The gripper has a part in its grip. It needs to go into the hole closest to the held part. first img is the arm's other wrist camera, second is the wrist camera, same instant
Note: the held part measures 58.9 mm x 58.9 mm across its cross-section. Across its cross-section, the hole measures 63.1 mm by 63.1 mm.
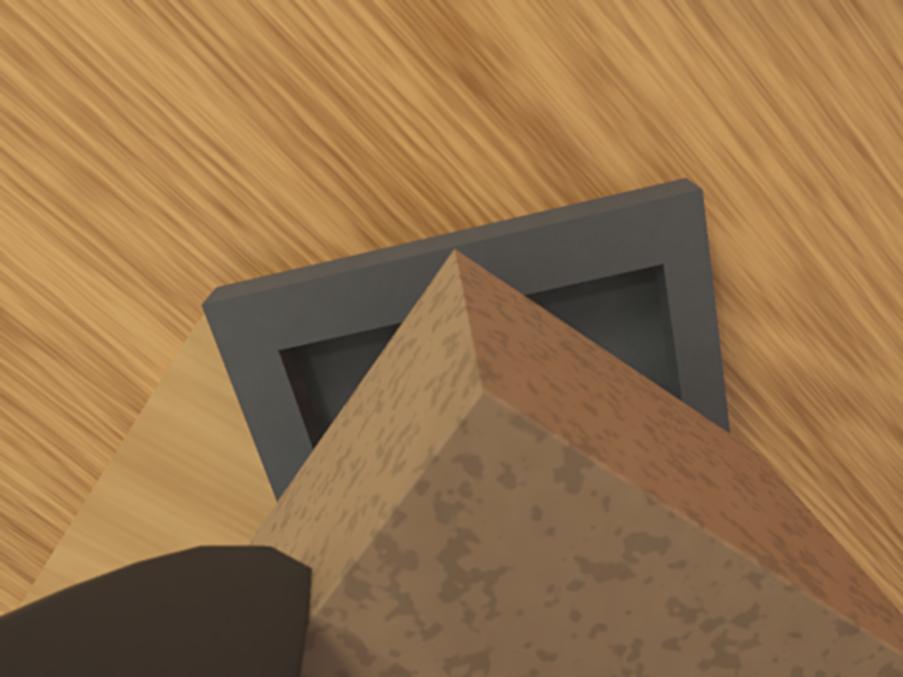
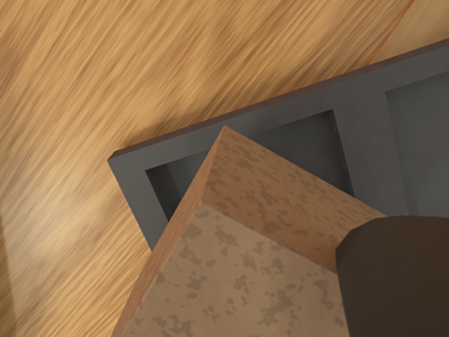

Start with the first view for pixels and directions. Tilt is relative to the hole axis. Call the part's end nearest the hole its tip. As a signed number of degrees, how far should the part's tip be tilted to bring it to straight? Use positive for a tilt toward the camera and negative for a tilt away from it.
+3°
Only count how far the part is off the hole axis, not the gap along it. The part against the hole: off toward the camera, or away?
toward the camera
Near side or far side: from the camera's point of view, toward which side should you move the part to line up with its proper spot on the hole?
Far side
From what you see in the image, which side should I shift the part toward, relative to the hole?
The right
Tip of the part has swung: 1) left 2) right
1
